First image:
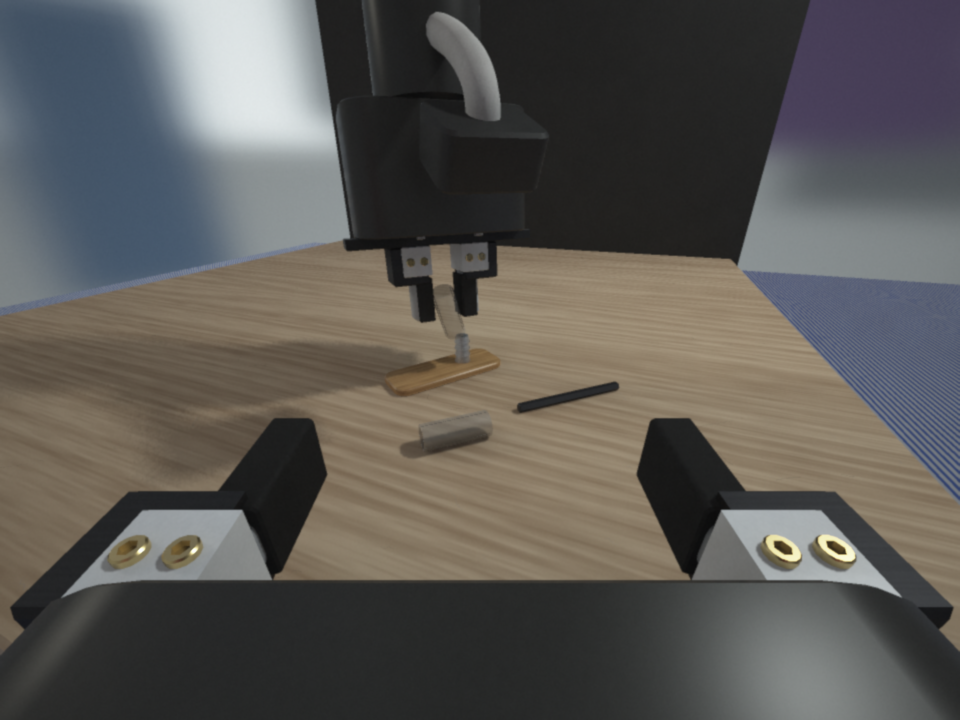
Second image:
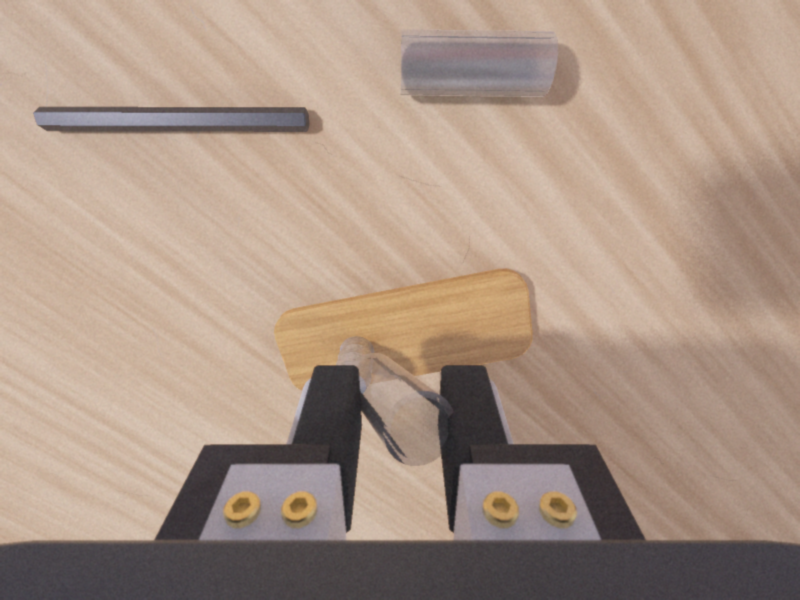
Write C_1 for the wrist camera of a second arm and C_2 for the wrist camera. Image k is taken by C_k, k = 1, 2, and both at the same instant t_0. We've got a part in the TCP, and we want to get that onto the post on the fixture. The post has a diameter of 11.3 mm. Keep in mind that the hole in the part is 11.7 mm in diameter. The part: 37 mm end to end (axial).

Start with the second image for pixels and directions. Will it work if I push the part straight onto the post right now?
No. Swing the part's rear end 15 deg left and 21 deg away from the camera, pivoting on its leading end. Move the part 5.7 mm left and 7.1 mm away from the camera. Then push it straight on.
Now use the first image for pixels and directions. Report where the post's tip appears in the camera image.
(461, 335)
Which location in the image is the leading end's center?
(455, 332)
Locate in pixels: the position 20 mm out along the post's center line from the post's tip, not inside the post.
(461, 308)
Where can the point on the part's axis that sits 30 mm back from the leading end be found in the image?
(444, 299)
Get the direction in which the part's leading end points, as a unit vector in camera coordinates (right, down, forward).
[0.18, 0.65, 0.74]
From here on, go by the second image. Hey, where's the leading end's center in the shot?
(372, 378)
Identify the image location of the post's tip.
(350, 386)
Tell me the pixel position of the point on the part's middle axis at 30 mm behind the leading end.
(408, 416)
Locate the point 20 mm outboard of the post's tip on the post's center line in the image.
(341, 433)
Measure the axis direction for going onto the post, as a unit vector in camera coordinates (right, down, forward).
[0.00, -0.39, 0.92]
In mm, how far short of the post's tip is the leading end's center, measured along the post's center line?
5.5 mm
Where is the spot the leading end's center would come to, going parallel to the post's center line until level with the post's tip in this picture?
(373, 367)
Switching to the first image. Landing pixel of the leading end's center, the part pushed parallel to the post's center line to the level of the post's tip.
(455, 339)
